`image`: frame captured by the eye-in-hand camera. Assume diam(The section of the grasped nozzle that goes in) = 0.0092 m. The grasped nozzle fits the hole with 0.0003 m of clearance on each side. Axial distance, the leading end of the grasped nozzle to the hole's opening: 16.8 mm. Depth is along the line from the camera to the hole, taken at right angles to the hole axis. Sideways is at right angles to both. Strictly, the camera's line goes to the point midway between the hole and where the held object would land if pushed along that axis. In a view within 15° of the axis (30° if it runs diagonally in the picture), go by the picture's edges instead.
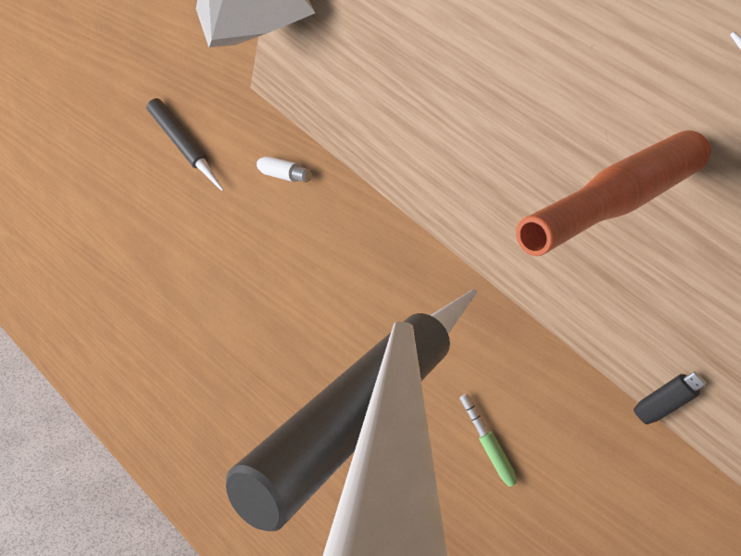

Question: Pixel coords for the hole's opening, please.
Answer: (533, 236)
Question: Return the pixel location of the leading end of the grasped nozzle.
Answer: (474, 291)
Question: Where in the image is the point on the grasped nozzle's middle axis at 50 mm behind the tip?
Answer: (400, 361)
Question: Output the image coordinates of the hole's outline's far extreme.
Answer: (522, 243)
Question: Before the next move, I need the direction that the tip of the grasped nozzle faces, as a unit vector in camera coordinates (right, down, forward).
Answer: [0.51, -0.35, 0.78]
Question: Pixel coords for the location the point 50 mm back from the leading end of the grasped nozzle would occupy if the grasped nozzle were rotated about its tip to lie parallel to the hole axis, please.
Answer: (368, 353)
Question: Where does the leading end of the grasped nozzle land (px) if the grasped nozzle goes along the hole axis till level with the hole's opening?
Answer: (503, 274)
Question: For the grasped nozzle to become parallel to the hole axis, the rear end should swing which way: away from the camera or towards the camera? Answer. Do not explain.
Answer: Away
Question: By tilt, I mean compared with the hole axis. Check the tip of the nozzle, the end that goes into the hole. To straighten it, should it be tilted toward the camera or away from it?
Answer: Toward the camera
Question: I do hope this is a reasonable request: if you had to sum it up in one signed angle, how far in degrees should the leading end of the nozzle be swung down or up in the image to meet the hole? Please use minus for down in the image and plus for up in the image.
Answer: -7°
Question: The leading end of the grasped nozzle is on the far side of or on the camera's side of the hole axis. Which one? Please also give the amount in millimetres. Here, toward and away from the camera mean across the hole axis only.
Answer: Far side, 18.2 mm
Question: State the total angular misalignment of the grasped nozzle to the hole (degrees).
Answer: 12°
